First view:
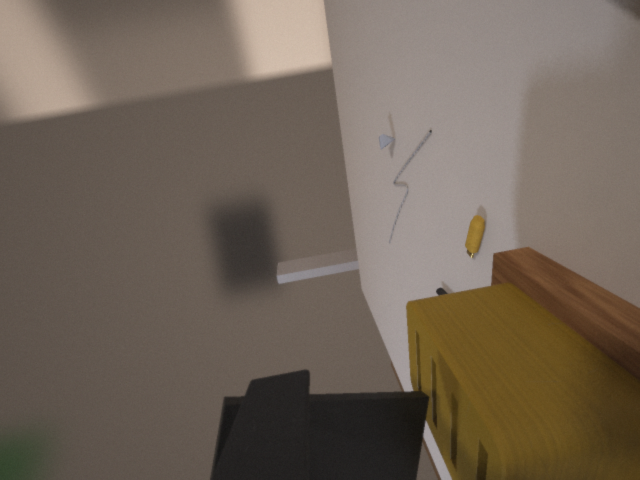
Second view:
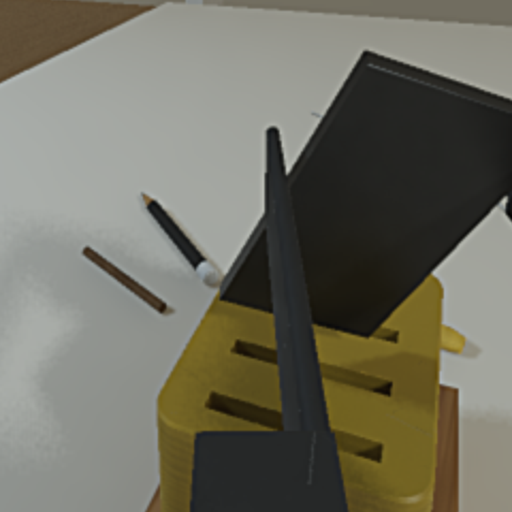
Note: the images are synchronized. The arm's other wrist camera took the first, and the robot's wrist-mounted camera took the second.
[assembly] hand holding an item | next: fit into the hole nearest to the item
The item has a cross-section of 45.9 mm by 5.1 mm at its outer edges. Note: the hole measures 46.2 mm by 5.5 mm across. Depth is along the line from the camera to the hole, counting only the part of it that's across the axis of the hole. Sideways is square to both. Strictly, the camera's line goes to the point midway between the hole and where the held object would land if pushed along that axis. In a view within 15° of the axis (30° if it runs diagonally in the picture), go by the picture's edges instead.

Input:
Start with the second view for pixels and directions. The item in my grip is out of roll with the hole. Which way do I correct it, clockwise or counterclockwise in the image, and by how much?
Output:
Clockwise, by 20°.
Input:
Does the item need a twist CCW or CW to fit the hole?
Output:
It needs a 20° twist CW.
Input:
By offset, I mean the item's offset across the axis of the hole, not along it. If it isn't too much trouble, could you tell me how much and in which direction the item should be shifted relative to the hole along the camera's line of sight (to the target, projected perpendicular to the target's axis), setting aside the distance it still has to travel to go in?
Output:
3 mm toward the camera
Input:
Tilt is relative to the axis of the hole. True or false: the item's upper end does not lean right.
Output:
false
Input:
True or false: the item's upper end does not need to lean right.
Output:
true
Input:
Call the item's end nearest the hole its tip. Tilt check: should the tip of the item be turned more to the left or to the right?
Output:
right
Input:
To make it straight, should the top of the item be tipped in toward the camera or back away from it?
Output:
It should be tipped 18 degrees back away from the camera.
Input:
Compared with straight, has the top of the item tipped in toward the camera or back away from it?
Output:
It has tipped 18 degrees in toward the camera.
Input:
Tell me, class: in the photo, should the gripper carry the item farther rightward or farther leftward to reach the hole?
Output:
It should carry it farther rightward.
